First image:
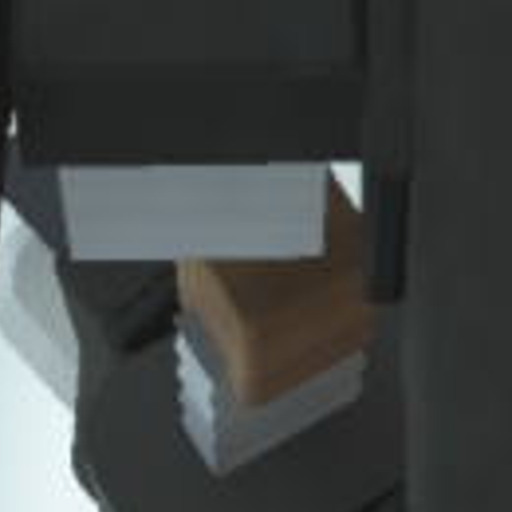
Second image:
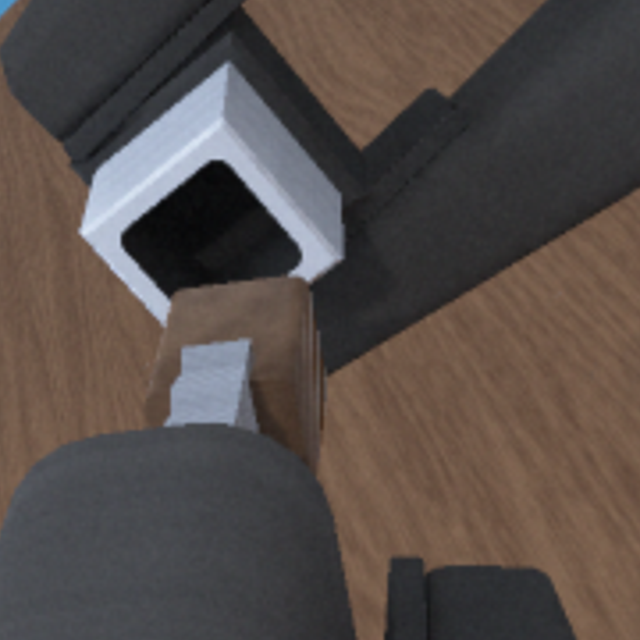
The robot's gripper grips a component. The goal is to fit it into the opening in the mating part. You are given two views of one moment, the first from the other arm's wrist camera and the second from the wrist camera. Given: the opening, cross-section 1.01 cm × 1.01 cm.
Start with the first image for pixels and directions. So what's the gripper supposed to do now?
Tilt the component's tail end 4.3° to the near side, pivoting on its tip. Turn it 29.5° counterclockwise, as seen from its tail end. Shift the component 5 mm left. Then slide it straight in.

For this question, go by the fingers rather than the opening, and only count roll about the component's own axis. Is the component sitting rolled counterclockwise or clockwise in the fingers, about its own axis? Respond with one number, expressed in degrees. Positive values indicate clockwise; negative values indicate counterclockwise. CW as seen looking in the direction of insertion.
-10.8
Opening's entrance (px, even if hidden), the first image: (196, 150)
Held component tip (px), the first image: (276, 226)
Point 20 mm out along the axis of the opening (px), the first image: (202, 296)
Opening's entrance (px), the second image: (211, 248)
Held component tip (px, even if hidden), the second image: (250, 342)
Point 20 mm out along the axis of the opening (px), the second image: (198, 359)
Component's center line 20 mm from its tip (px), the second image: (224, 484)
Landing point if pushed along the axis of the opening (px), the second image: (254, 291)
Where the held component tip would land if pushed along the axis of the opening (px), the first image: (277, 153)
